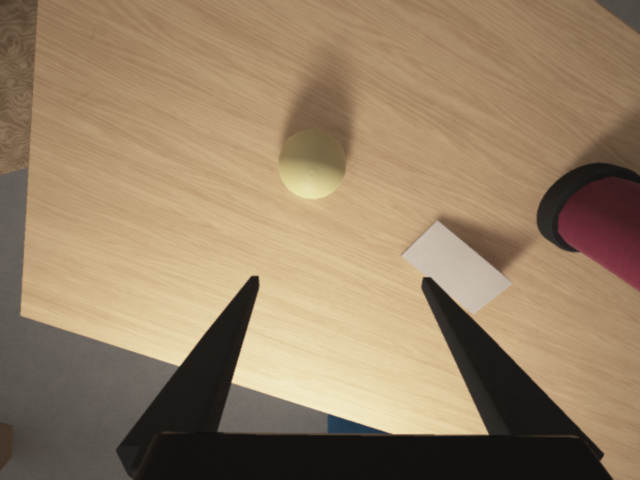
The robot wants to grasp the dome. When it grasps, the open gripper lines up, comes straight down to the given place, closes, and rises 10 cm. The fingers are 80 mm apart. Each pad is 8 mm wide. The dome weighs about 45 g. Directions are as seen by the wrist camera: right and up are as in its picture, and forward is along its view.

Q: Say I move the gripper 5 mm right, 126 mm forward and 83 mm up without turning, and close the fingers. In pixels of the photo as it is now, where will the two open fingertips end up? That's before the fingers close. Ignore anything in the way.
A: [292, 170] and [380, 171]

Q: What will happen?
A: A finger hits the dome on the way in.
